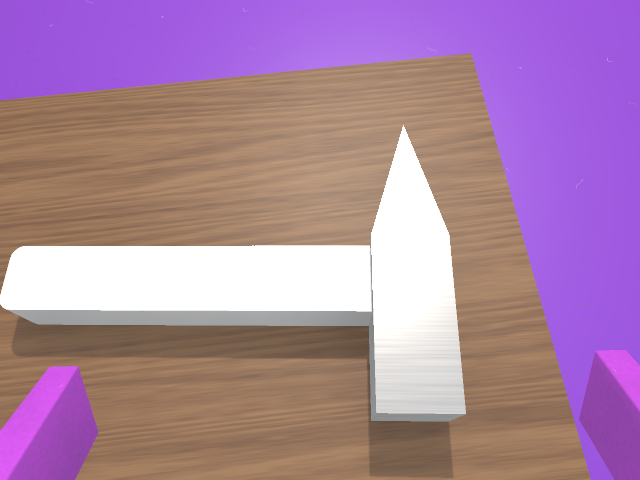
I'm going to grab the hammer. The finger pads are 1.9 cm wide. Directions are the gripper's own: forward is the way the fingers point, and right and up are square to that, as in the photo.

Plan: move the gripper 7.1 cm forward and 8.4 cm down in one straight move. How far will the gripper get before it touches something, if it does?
About 10.6 cm

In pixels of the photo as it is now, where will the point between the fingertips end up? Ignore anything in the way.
(336, 430)

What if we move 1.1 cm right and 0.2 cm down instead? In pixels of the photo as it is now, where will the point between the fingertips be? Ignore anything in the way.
(387, 398)

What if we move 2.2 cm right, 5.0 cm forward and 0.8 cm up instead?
(405, 248)
